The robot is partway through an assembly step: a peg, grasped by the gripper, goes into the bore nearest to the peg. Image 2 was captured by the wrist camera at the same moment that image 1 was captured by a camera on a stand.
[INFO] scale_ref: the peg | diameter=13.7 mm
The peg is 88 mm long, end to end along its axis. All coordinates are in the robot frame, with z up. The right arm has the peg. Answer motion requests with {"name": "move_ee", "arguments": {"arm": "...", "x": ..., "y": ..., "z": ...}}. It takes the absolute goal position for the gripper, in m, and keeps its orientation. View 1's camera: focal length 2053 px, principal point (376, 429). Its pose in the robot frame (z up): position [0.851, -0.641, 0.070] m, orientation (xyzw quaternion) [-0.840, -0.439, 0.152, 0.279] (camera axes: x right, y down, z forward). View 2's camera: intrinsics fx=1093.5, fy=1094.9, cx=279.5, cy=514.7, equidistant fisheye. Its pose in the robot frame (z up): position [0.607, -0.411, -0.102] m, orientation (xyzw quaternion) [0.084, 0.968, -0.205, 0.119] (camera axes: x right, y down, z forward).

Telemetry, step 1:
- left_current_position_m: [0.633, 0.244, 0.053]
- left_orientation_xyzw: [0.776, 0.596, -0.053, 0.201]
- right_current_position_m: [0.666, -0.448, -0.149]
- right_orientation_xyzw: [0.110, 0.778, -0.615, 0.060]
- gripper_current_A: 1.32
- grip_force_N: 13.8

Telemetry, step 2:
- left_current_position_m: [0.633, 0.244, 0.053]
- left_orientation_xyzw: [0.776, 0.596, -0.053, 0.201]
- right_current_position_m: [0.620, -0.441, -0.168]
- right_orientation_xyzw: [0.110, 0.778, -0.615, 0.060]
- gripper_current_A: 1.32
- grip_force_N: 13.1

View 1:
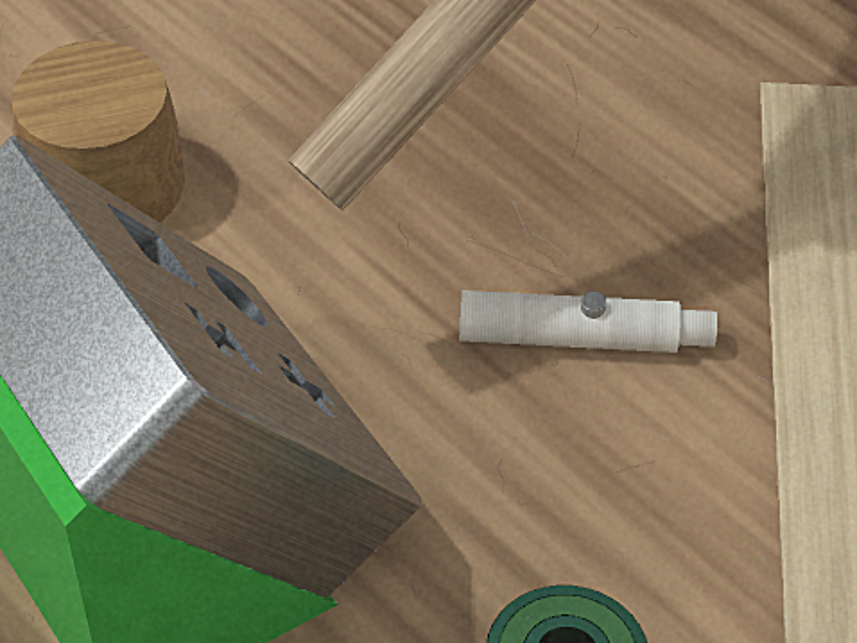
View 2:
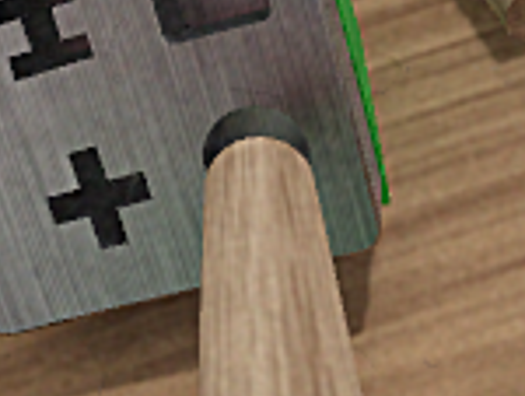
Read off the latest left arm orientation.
[0.776, 0.596, -0.053, 0.201]
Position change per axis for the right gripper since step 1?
[-0.046, 0.007, -0.019]
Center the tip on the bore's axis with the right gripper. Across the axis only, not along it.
{"name": "move_ee", "arguments": {"arm": "right", "x": 0.624, "y": -0.440, "z": -0.169}}
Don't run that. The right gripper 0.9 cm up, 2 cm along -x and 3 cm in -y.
{"name": "move_ee", "arguments": {"arm": "right", "x": 0.600, "y": -0.471, "z": -0.159}}
